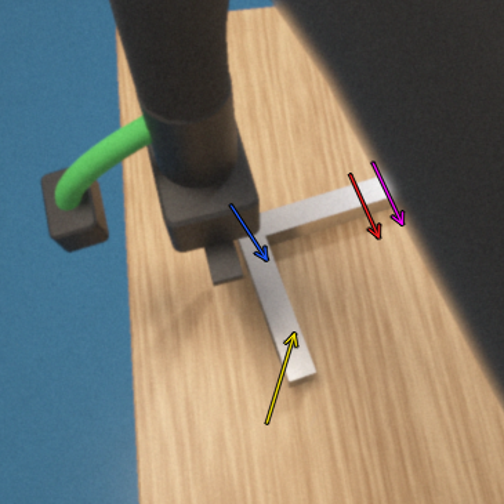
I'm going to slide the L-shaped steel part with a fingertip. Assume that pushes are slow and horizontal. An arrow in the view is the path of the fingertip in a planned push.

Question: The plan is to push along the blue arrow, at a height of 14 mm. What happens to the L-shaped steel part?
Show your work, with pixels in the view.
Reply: The push goes from [231, 205] to [266, 259].
In the view, it goes mostly down.
The center of mass is at [310, 248].
The push's line passes left of the center of mass.
Pushing down, left of the center of mass, turns it counterclockwise.
Answer: It slides, and turns counterclockwise by about 20° (seen from above).
